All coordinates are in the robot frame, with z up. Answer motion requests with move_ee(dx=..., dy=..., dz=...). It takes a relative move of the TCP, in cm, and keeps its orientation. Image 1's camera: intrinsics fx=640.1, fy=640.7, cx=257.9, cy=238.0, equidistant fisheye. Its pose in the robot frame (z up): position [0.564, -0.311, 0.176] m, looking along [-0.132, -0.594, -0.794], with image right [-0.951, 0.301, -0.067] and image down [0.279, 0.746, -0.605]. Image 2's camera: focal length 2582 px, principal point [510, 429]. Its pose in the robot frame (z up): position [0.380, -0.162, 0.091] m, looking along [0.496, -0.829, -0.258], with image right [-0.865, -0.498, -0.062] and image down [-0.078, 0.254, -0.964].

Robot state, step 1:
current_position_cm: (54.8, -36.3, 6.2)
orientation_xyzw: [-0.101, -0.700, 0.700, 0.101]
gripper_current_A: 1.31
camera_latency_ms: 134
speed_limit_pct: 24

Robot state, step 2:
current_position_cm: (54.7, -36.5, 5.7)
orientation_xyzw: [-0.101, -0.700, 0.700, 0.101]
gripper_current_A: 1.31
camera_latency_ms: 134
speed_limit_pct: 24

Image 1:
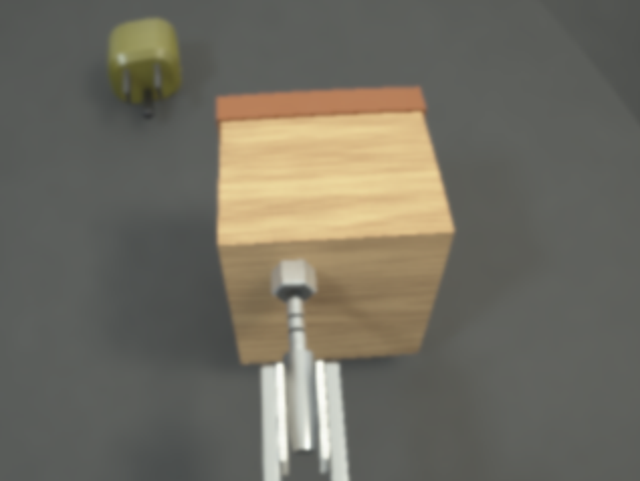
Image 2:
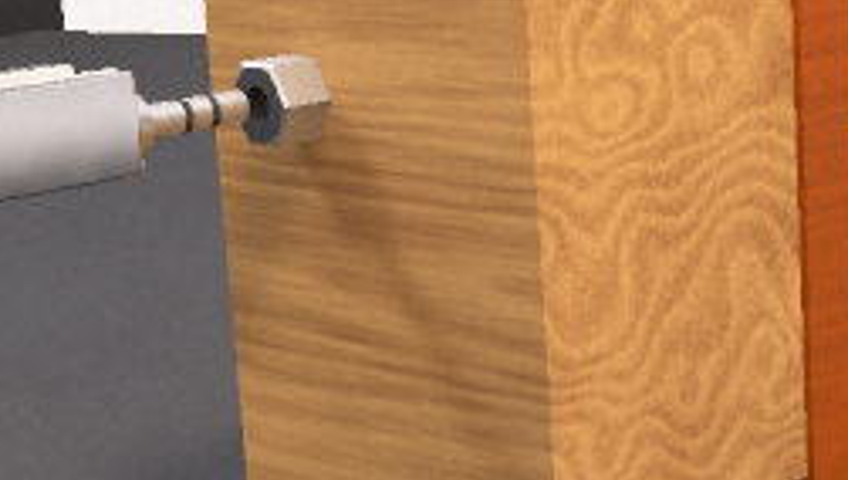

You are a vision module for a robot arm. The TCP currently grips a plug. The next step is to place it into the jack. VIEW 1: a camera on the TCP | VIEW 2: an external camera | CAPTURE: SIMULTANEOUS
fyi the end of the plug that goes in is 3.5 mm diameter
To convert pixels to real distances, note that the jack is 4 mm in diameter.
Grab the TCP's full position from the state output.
(54.7, -36.5, 5.7)
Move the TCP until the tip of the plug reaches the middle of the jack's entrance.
move_ee(dx=-0.1, dy=-0.2, dz=0.0)
